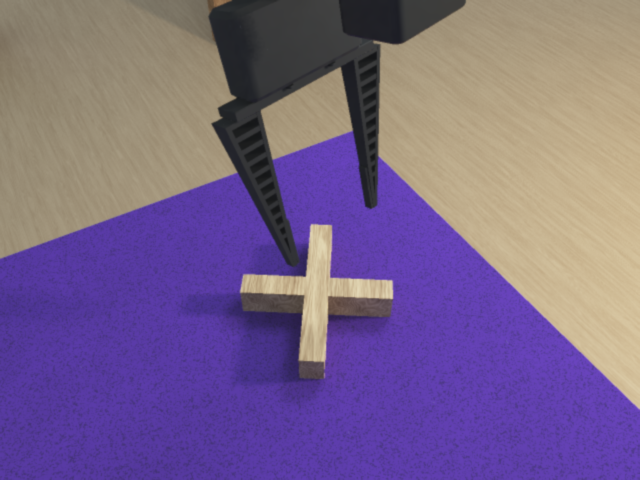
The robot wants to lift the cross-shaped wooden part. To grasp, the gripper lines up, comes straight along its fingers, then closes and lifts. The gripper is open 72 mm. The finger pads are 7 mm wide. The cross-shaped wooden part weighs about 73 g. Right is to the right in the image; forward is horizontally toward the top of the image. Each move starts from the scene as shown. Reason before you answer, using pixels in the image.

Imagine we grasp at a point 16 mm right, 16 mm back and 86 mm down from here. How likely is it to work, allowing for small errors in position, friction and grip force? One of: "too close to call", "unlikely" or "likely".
Open fingertips: (320, 351) and (382, 297)
Their height above the table: 22 mm
Way in: a finger hits the cross-shaped wooden part at (381, 291).
Answer: unlikely

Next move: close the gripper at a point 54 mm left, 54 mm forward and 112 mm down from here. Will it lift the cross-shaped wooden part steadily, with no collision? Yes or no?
Open fingertips: (240, 298) and (300, 254)
Their height above the table: -4 mm
Way in: a finger hits the table at (298, 248).
Answer: No
